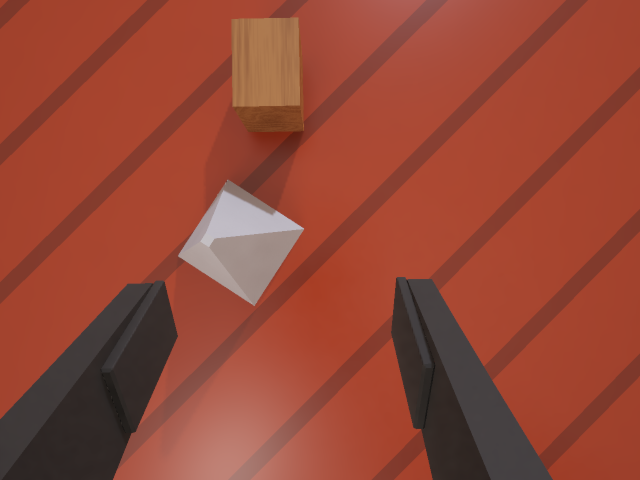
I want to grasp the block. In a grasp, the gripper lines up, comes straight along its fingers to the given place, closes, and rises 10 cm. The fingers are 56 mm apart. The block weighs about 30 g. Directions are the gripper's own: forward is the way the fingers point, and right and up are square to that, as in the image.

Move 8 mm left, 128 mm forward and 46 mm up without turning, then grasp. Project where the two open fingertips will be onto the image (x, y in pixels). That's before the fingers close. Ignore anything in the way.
(221, 64) and (338, 62)

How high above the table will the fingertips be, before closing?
31 mm

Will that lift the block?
Yes.

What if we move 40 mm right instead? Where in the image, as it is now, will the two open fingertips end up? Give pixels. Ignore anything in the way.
(328, 306) and (550, 303)

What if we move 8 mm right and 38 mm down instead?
(223, 409) and (410, 406)

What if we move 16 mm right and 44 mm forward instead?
(256, 228) and (417, 226)

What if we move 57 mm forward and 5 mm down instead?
(221, 225) and (367, 223)
